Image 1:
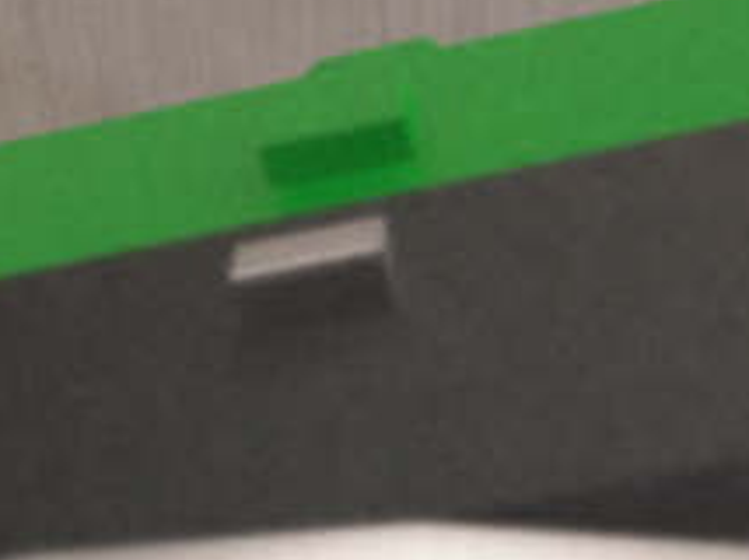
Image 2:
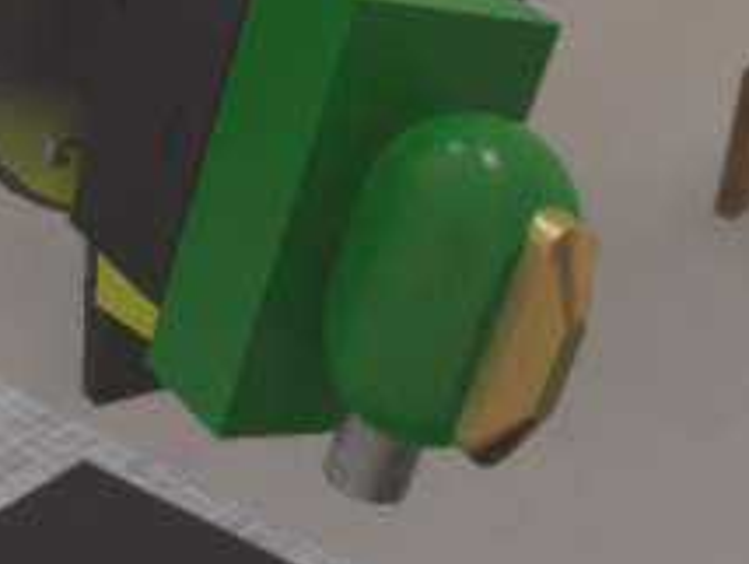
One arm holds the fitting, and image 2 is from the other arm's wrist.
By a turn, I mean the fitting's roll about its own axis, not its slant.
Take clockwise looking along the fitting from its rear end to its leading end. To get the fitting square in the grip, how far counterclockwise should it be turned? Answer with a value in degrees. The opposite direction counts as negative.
-13
